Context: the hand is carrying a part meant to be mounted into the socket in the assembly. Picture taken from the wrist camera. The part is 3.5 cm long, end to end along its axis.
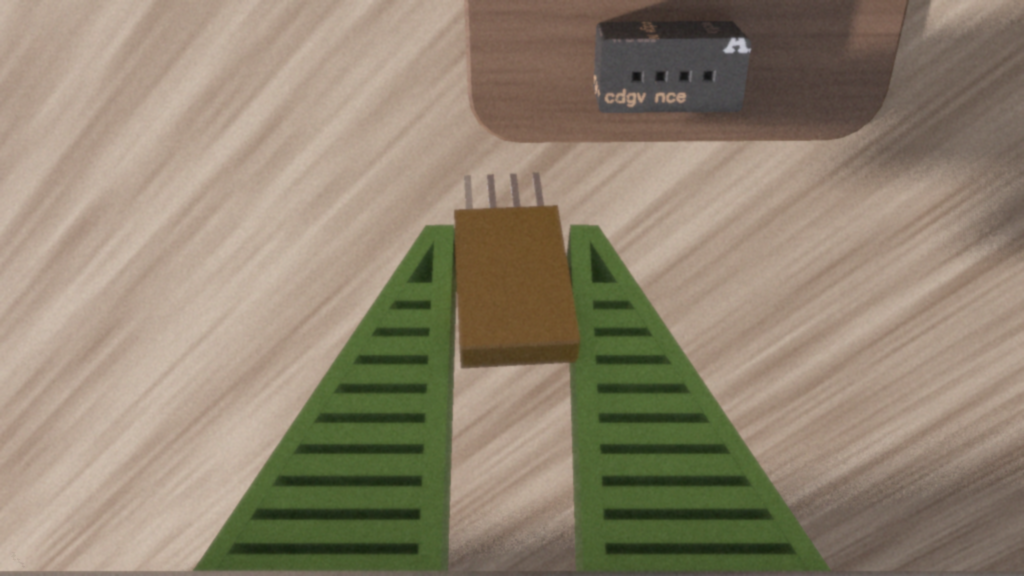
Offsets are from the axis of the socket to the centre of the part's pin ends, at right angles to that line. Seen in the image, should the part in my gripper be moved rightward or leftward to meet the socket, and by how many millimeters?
Rightward, 28 mm
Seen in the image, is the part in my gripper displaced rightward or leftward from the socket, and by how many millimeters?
Leftward, 28 mm
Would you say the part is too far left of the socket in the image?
Yes
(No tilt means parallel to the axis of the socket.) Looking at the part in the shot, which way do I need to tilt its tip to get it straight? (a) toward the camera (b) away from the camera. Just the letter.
b
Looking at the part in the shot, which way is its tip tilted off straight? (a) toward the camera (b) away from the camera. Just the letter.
a
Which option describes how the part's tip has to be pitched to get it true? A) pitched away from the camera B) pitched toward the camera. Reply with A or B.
A
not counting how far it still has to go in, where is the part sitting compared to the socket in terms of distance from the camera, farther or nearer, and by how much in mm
farther, 9 mm
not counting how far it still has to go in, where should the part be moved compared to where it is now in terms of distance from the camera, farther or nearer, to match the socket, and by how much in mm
nearer, 9 mm
